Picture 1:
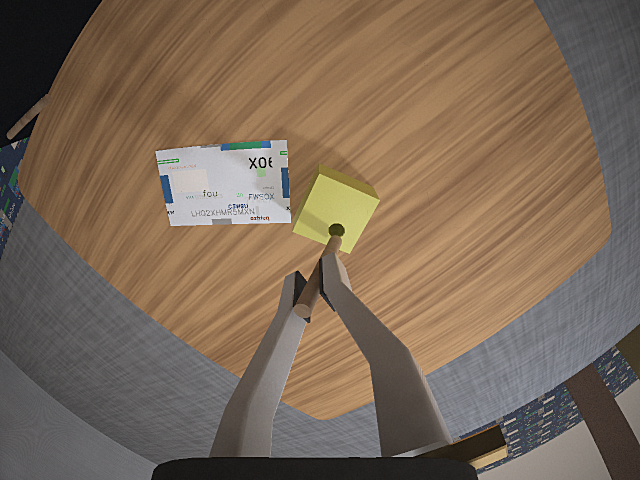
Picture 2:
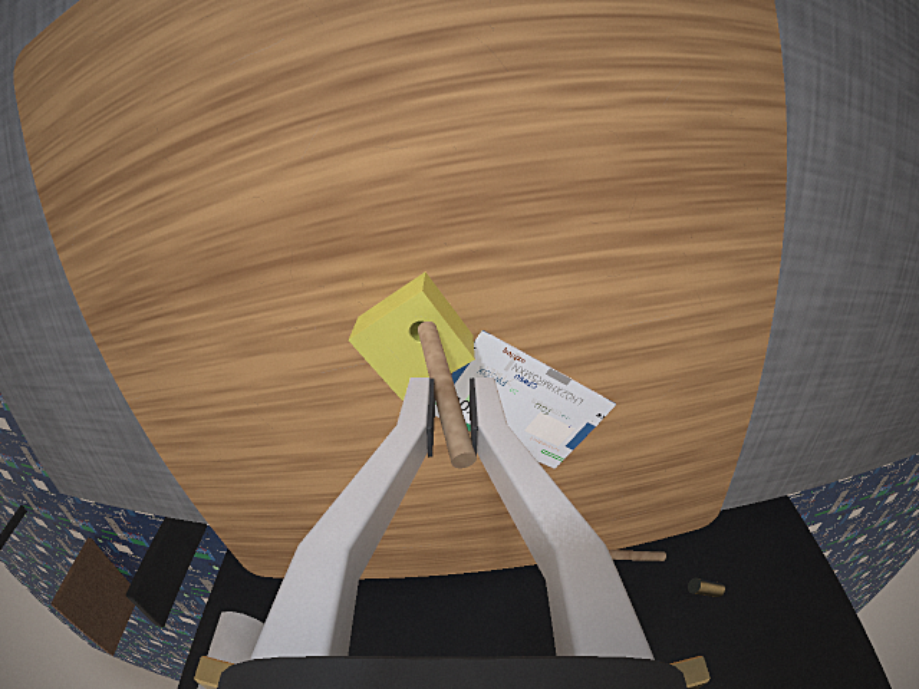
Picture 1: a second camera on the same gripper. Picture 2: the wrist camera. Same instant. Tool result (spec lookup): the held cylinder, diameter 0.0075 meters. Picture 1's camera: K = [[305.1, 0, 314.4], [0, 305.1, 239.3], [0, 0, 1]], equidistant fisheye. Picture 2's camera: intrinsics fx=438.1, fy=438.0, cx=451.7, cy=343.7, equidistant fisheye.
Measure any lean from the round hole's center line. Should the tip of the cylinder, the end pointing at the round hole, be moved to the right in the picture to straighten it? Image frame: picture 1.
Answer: No
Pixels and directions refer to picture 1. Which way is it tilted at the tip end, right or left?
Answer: right
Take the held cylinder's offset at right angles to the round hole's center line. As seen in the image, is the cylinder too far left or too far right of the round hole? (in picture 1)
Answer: Too far left
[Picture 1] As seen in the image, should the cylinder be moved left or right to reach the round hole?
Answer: Right
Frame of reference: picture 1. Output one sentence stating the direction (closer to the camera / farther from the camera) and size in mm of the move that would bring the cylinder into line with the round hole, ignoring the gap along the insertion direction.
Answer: Move it 4.4 mm closer to the camera.
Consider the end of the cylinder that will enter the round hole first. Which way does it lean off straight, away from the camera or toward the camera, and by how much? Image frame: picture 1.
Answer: Away from the camera, 4°
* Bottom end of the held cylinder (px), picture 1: [335, 241]
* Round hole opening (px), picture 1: [336, 230]
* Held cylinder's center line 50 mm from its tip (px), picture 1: [311, 291]
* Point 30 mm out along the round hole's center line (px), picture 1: [339, 258]
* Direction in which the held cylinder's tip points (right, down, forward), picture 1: [0.27, -0.44, 0.86]
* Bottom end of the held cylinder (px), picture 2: [427, 329]
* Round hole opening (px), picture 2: [421, 332]
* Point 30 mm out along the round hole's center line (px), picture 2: [415, 372]
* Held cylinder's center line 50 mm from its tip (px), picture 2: [454, 425]
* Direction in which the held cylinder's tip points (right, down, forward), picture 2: [-0.21, -0.62, 0.76]
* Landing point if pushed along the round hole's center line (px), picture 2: [427, 324]
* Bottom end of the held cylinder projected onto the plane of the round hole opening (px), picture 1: [335, 237]
